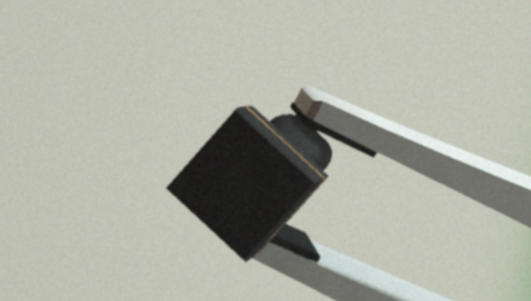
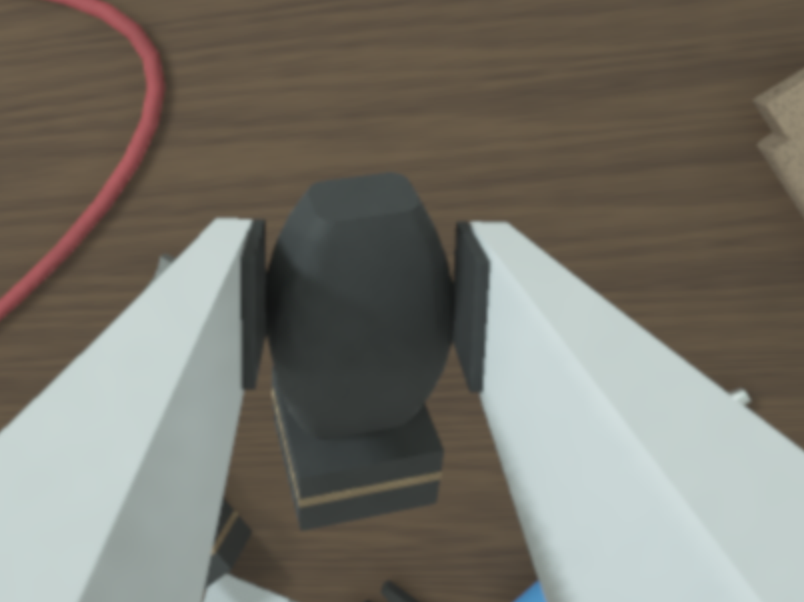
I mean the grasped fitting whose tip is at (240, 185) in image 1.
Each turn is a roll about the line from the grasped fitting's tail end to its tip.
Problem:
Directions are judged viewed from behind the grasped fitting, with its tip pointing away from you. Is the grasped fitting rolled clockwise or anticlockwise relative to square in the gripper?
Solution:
Anticlockwise
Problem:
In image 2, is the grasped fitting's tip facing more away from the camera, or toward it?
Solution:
Away
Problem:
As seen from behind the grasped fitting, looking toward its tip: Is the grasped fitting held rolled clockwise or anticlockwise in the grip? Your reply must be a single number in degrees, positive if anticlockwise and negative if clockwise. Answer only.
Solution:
14
